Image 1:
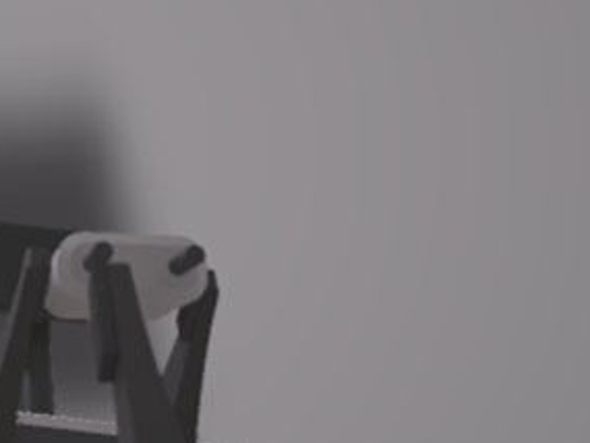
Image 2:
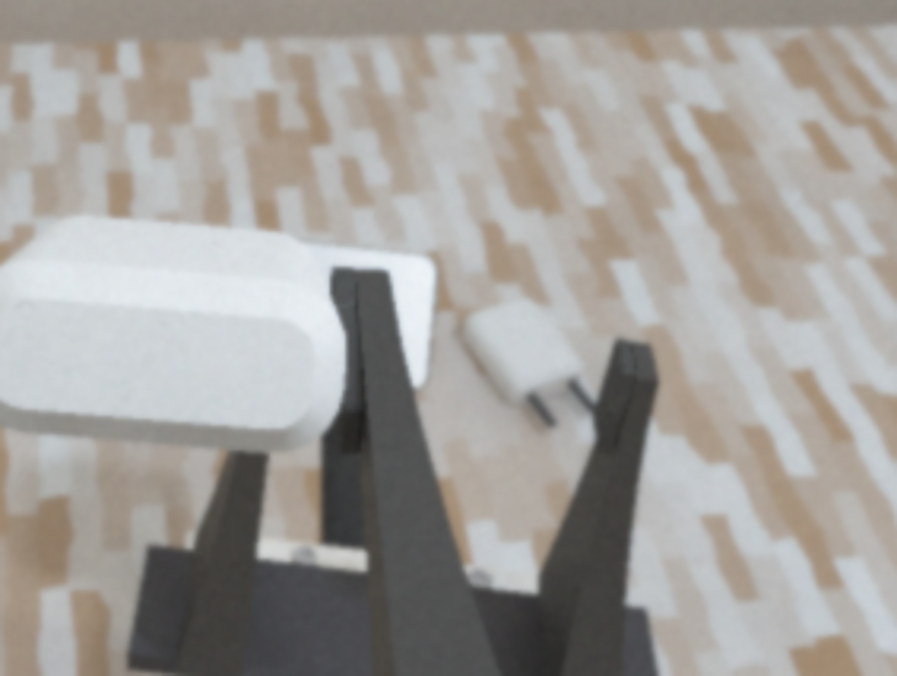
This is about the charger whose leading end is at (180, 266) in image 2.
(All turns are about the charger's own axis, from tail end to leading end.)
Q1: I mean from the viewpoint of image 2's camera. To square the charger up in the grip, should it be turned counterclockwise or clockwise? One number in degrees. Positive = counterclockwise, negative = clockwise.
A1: 4.8

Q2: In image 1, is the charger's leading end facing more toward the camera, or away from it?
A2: Toward

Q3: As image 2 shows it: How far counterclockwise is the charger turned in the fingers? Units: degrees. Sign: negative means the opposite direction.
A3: -4.8
